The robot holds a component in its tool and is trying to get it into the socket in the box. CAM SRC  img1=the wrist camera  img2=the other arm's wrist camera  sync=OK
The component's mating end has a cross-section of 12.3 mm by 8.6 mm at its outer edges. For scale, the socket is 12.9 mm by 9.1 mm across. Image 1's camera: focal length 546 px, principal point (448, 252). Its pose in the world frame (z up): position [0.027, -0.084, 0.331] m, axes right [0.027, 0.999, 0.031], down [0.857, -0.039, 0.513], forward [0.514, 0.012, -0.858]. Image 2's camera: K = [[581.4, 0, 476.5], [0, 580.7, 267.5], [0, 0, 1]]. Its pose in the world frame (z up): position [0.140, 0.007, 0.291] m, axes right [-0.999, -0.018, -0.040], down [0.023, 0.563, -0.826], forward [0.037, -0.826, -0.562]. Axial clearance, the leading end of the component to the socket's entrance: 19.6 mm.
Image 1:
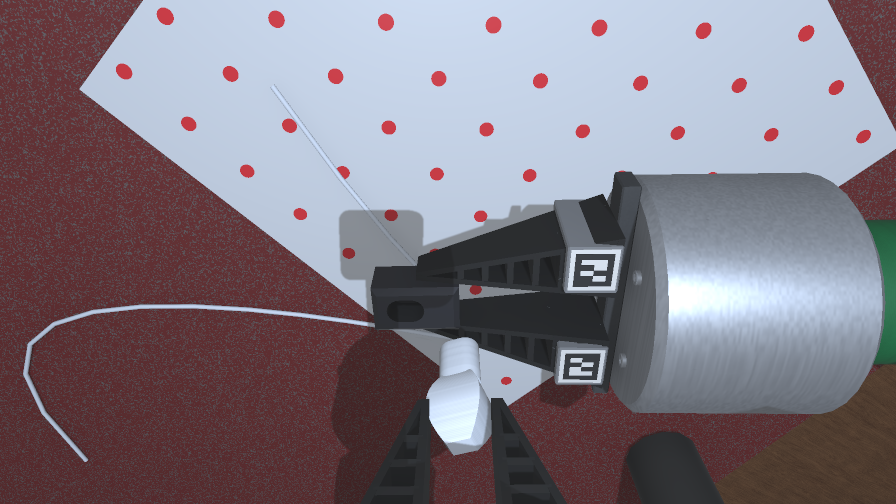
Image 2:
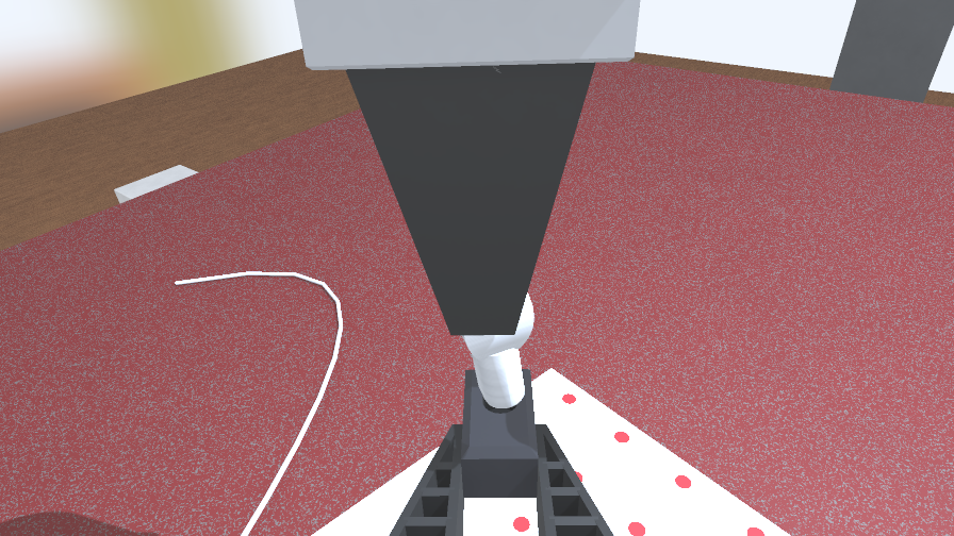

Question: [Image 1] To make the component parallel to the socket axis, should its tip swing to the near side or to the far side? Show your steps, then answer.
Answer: Tip at (459, 347)
30 mm back along its center line: (461, 432)
If it were straight, that would be at (460, 423)
The difference has a component of 9.7 px to the far side
At about 2.64 px/mm, that's 9.7 / 2.64 = 3.7 mm
Its tail end leans asin(3.7 / 30) = 7° that way, so its tip points to the near side
So: far side
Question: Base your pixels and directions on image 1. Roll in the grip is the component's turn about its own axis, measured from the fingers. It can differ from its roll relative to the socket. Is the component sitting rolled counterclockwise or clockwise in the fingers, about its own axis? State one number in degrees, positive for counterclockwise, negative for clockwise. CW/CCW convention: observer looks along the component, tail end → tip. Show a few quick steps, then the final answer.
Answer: Across its tip, its midline runs from (441, 352) to (476, 343)
Square in the fingers, that would run from (440, 348) to (477, 347)
So it's rolled about 19° counterclockwise
So: +19
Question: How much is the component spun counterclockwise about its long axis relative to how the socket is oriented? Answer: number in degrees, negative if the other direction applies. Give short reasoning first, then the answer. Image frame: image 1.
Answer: Across its tip, its midline runs from (441, 352) to (476, 343)
Matched to the socket, that would run from (440, 348) to (477, 347)
So it's rolled about 19° counterclockwise
So: +19
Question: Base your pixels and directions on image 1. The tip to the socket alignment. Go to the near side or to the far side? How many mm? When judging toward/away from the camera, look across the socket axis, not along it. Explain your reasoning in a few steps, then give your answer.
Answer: Image 1: tip at (459, 347), socket at (405, 311)
Image 2: tip at (501, 388), socket at (500, 394)
Let g be the gap along the axis, d the offset away from image 1's camera, and s the offset to the right in image 1
s ≈ 18.0 mm
In image 1 it looks 9.4 mm out along the axis: 0.6 g + 0.8 d - 0.06 s = 9.4
In image 2 it looks 0.2 mm across the axis (right is positive): -1.0 d - 0.08 s = 0.2
Solving: g = 19.7 mm, d = -1.6 mm
So: 1.6 mm to the far side
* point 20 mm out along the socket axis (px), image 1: (400, 350)
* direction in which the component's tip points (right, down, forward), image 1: [0.00, -0.61, 0.79]
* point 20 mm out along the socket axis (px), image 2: (499, 332)
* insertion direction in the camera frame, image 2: [0.03, 0.84, 0.53]
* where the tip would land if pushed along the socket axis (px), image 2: (502, 451)
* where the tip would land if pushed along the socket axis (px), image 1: (458, 310)
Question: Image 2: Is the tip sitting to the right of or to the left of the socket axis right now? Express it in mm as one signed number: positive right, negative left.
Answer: +0.3
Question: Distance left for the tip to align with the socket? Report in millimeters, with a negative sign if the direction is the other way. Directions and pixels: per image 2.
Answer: +0.3
